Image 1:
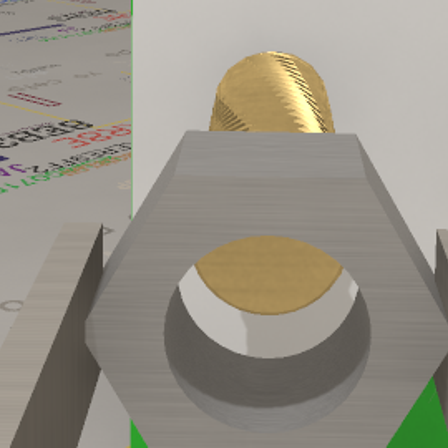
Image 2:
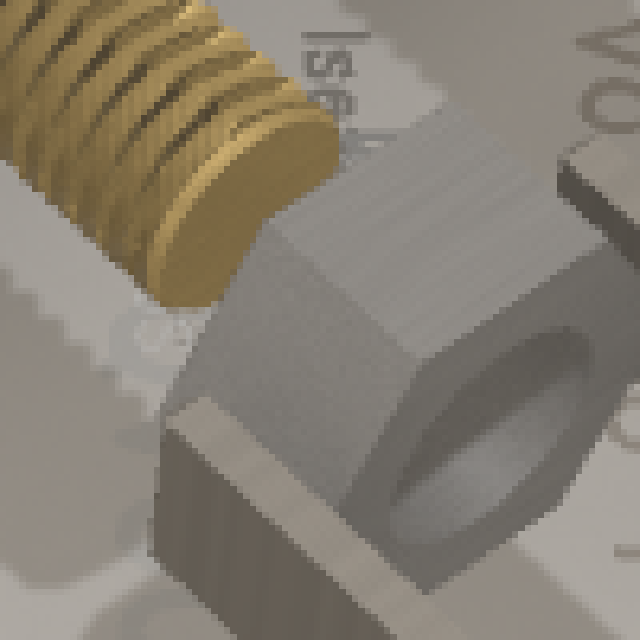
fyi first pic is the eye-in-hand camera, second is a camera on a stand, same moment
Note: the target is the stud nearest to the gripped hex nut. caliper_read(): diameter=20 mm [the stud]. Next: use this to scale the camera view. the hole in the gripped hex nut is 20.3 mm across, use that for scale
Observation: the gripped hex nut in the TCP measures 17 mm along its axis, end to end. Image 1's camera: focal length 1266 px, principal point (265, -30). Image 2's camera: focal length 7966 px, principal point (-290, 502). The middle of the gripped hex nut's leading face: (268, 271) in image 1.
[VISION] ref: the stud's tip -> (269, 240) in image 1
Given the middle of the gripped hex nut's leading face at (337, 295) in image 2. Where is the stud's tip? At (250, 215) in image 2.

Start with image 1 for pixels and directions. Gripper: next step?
It's lined up and straight, so slide it straight on.

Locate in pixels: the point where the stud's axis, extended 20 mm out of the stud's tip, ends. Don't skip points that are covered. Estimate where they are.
(267, 307)

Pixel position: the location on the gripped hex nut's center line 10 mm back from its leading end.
(267, 307)

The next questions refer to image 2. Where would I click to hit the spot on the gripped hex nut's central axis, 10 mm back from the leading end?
(428, 377)

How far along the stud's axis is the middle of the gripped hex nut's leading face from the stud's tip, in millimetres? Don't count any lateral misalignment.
10 mm

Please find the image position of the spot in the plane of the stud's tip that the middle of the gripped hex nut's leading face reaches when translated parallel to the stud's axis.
(250, 216)

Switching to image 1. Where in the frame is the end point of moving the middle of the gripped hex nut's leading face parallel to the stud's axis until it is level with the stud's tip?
(269, 241)
